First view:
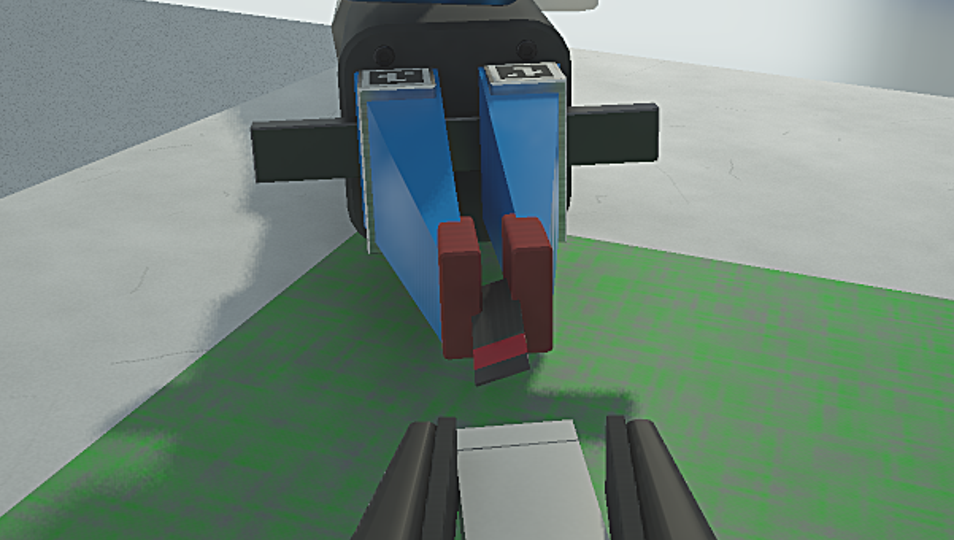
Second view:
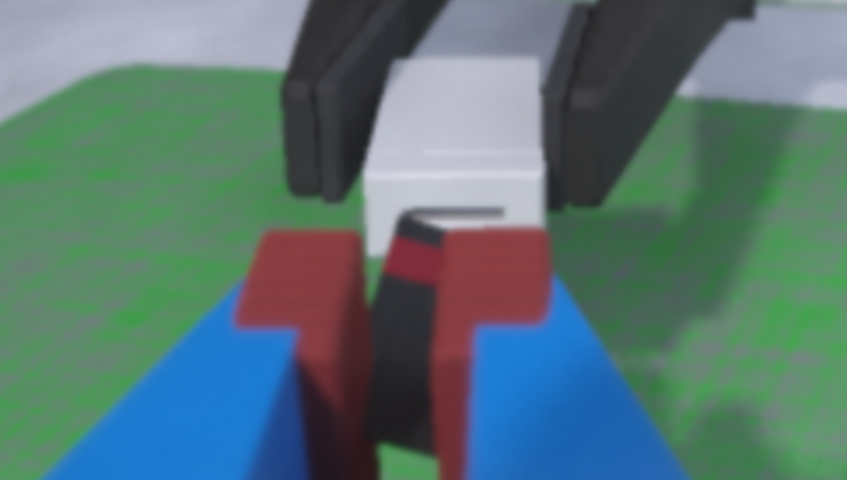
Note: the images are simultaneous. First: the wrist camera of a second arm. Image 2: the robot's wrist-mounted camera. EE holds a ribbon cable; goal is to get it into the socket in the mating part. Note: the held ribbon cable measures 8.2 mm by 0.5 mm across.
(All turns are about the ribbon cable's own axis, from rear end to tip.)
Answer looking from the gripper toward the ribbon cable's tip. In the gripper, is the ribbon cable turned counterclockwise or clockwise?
clockwise
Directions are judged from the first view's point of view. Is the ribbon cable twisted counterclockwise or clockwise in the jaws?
counterclockwise
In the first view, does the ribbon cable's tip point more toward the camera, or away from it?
toward
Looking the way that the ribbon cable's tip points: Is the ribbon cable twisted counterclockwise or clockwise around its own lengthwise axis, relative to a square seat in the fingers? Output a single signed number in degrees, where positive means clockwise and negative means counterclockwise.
18
